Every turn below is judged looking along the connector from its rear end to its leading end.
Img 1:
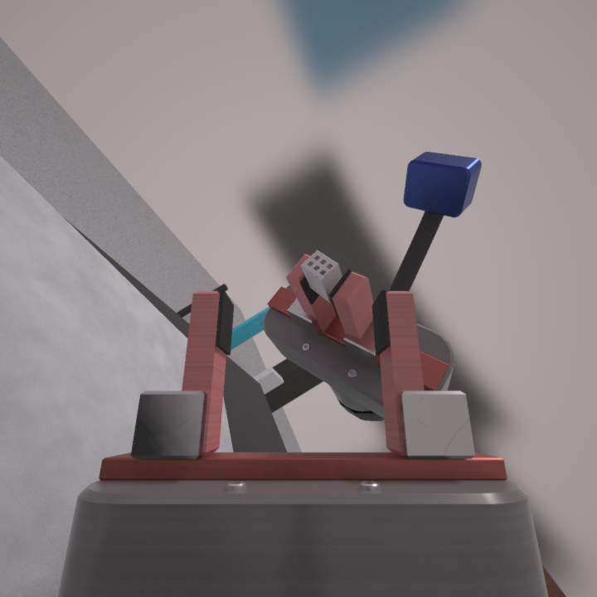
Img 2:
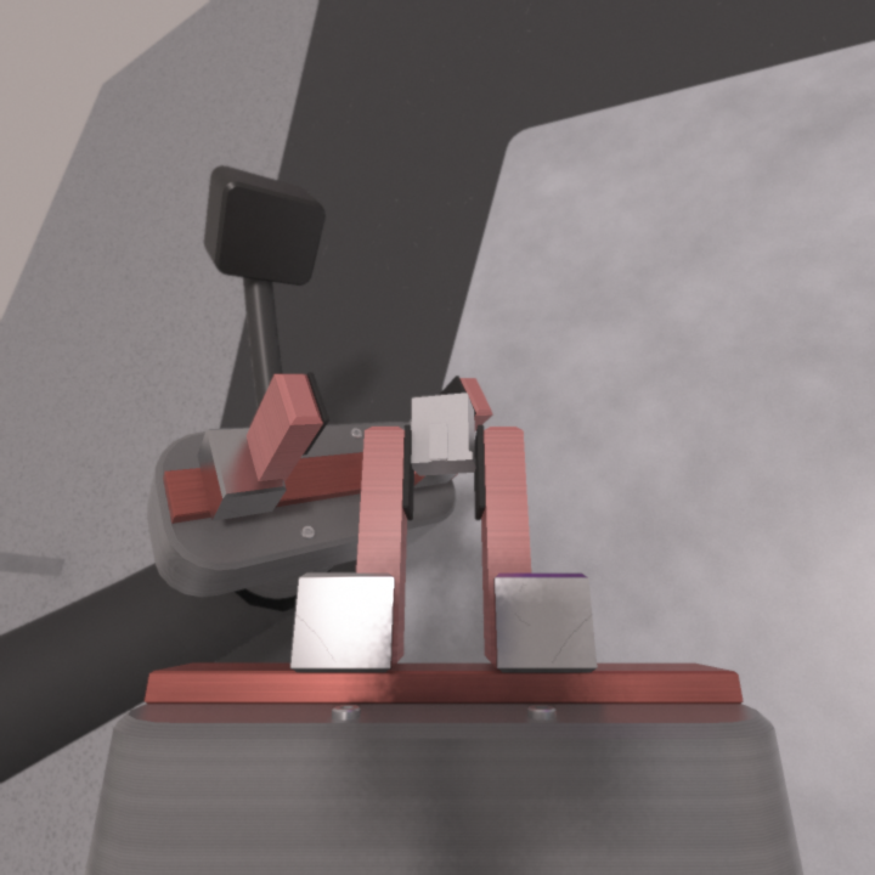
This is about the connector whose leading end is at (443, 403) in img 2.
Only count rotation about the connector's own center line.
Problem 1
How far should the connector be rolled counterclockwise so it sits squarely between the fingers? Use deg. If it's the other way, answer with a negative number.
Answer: -12
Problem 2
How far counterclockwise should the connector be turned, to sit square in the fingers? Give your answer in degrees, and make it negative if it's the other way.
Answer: -12
